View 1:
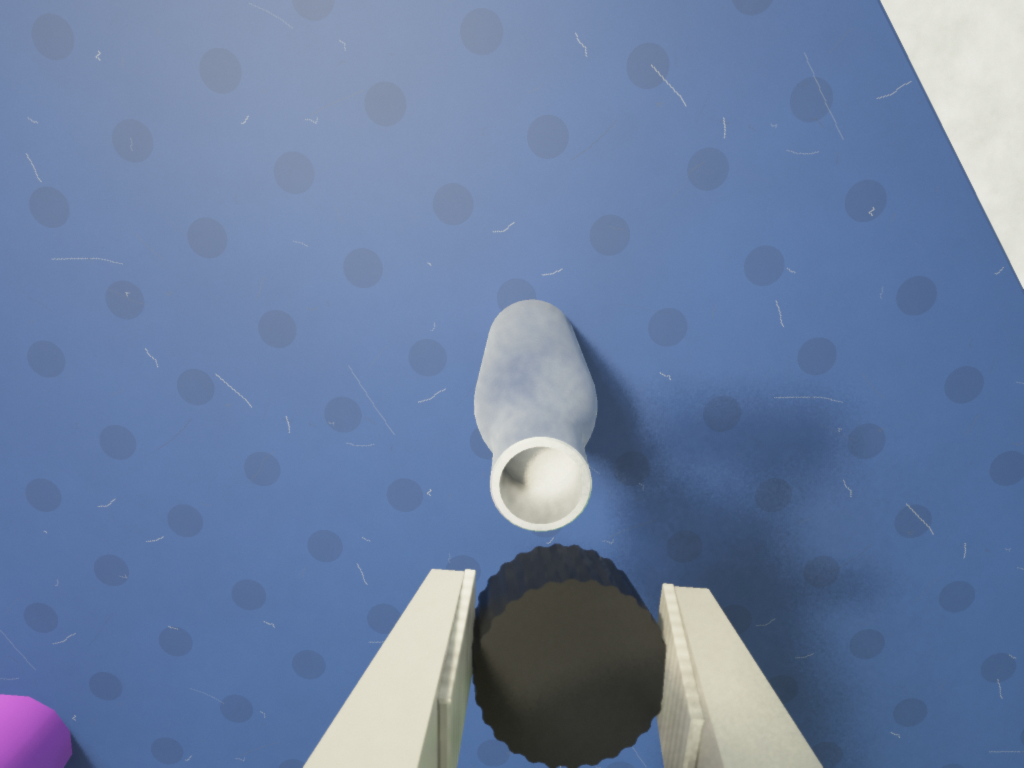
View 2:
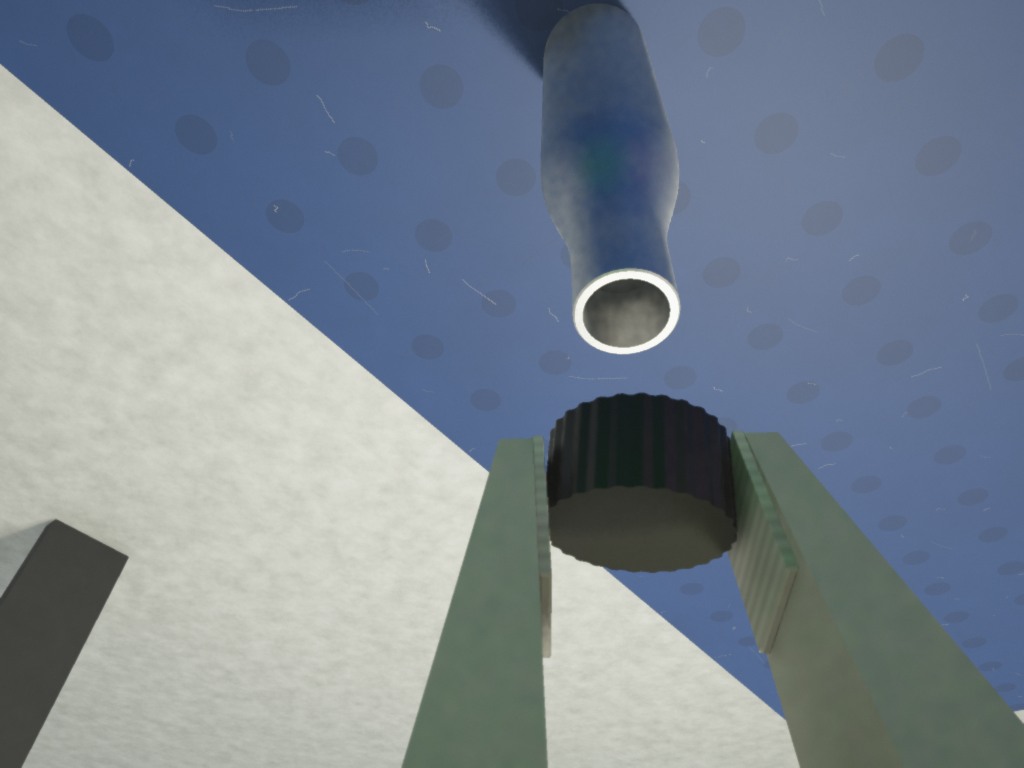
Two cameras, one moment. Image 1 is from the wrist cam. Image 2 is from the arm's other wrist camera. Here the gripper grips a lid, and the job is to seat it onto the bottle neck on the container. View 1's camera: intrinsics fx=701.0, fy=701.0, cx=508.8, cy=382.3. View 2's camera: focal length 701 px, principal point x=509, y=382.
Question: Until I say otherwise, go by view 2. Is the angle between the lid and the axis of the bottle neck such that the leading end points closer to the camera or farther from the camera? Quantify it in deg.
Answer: 9° closer
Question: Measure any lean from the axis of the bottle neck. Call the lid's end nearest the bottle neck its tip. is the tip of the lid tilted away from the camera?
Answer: no
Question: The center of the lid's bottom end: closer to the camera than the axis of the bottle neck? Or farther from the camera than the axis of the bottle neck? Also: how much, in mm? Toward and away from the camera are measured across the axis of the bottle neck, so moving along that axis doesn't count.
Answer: 6 mm closer
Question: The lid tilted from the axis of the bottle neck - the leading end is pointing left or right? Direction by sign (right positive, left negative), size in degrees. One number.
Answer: 6
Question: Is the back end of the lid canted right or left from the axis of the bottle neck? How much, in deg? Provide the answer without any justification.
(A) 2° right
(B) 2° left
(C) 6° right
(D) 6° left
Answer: D
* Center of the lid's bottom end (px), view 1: x=557, y=627
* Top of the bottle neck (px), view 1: x=540, y=485
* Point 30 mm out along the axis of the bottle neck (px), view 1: x=546, y=564
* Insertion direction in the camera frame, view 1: [0.02, -0.26, 0.97]
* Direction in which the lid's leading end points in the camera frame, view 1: [-0.07, -0.10, 0.99]
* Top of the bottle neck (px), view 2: x=626, y=314
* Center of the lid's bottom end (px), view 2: x=637, y=445
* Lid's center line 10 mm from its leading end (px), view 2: x=637, y=509
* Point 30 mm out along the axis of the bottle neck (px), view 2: x=641, y=433
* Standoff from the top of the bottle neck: 38 mm
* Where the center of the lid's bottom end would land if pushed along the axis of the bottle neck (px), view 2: x=619, y=289
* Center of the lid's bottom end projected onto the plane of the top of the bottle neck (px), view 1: x=548, y=513
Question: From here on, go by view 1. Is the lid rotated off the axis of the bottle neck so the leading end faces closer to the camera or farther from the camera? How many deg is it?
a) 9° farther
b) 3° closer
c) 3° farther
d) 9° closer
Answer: a
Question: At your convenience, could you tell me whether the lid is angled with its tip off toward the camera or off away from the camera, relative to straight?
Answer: Away
